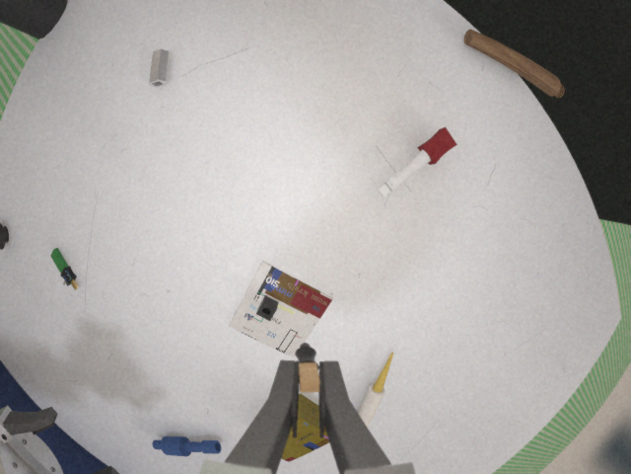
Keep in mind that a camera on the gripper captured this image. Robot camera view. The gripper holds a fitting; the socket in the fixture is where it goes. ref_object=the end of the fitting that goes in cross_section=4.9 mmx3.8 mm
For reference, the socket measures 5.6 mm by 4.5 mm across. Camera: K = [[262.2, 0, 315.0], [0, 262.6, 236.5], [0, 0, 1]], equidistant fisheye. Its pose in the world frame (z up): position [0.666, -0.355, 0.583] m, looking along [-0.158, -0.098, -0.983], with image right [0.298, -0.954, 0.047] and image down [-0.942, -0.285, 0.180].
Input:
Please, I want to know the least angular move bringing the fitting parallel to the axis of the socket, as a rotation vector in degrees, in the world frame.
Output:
[-1, -6, 0]
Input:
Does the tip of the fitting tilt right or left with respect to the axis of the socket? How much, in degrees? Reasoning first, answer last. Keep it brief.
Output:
Tip at (304, 346)
30 mm back along its center line: (309, 384)
If it were straight, that would be at (306, 389)
The difference has a component of 2.3 px right
At about 2.66 px/mm, that's 2.3 / 2.66 = 0.9 mm
Its rear end leans asin(0.9 / 30) = 2° that way, so its tip points left
Final answer: left, 2°
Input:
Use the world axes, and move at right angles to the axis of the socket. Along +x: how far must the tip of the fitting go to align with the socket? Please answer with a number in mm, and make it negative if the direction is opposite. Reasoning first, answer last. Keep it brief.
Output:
Move right ≈ -23.6 mm, along [0.14, -0.99, 0.00]
Move to the far side ≈ 10.2 mm, along [-0.99, -0.14, 0.00]
x: -23.6 × 0.14 + 10.2 × -0.99 = -13.4 mm
Final answer: -13.4
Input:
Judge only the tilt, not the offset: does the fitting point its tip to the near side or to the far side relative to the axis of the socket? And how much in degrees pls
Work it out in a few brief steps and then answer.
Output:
If it were straight, the fitting would be seen about 34° from end-on
It's seen about 29° from end-on
Its rear end leans 34 - 29 = 5° to the near side, so its tip points to the far side
Final answer: far side, 5°
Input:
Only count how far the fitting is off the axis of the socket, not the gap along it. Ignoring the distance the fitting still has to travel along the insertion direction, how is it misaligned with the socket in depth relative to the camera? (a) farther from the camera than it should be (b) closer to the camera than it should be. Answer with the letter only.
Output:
b
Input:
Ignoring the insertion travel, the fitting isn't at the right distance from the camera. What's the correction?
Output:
Move it farther from the camera.
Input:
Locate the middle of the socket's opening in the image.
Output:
(266, 311)
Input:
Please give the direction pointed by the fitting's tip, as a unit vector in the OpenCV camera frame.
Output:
[-0.09, -0.09, 0.99]
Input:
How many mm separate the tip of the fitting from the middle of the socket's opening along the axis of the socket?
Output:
50.3 mm
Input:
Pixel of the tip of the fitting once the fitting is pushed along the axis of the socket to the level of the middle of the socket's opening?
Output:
(304, 303)
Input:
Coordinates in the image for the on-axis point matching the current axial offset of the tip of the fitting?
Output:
(254, 356)
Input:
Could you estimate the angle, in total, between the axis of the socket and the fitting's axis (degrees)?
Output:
6°
